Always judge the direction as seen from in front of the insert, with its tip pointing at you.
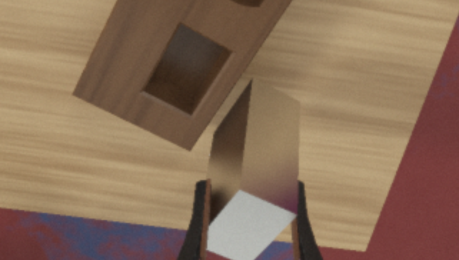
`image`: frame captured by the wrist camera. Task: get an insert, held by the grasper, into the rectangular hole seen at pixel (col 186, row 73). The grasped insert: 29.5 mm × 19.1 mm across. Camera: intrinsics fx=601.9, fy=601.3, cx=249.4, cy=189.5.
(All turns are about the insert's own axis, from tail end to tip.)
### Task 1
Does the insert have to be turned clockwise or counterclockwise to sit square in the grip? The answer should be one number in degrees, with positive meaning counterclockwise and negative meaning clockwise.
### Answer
-29
